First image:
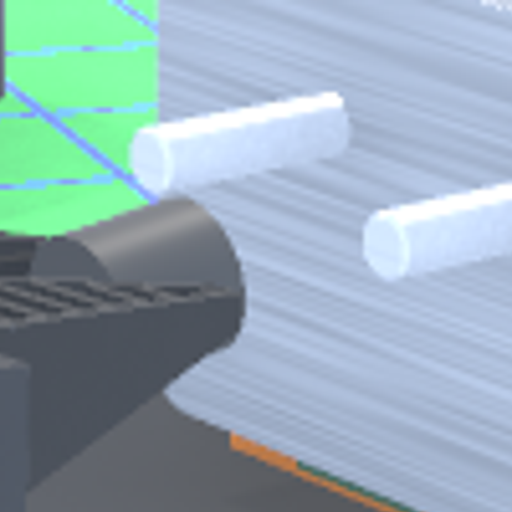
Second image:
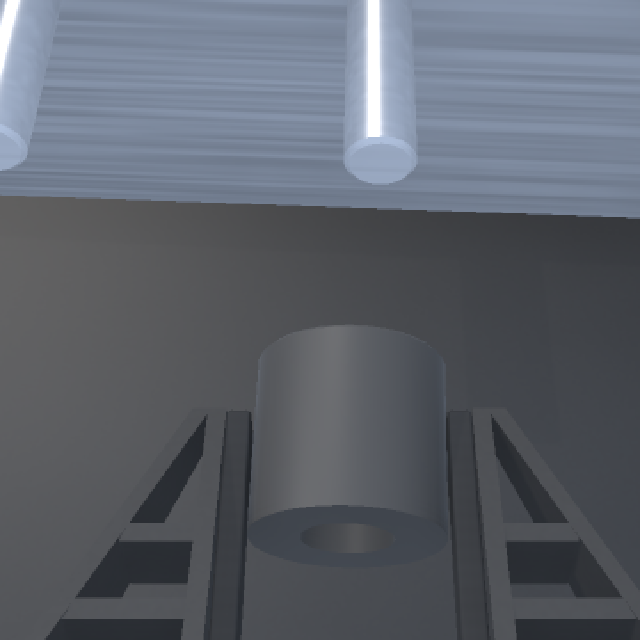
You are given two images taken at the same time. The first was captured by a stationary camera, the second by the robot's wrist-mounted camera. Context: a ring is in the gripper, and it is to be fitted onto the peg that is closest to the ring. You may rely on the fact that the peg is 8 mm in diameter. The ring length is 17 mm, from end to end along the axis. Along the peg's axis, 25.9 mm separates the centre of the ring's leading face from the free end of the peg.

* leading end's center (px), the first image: [195, 273]
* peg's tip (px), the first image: [382, 246]
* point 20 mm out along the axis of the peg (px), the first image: [252, 276]
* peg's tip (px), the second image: [380, 164]
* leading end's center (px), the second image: [351, 365]
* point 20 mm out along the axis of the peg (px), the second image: [381, 318]
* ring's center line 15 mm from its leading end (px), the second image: [347, 519]
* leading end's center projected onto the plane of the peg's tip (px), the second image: [354, 160]
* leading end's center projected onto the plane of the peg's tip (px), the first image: [365, 235]
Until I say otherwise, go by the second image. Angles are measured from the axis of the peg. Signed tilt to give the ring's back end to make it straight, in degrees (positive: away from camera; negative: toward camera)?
-6.3°
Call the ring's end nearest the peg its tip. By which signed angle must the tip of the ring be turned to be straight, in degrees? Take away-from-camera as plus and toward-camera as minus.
+6.3°
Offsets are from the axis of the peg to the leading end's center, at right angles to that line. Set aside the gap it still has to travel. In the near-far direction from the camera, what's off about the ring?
It's too near the camera.
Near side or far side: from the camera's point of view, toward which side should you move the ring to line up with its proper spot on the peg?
Far side
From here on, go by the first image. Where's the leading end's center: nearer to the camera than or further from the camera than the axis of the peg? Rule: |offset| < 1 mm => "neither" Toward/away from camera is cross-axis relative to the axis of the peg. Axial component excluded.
further
